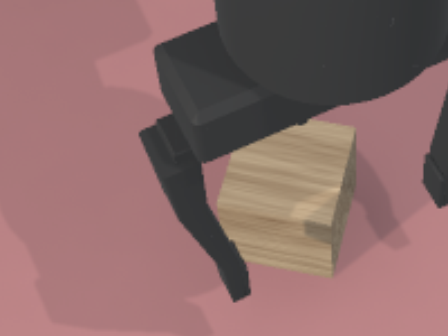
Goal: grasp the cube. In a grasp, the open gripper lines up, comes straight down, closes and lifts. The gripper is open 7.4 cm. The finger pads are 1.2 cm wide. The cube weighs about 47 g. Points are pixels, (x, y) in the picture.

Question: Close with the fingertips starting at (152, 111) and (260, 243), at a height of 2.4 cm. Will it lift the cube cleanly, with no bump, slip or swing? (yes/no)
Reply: no
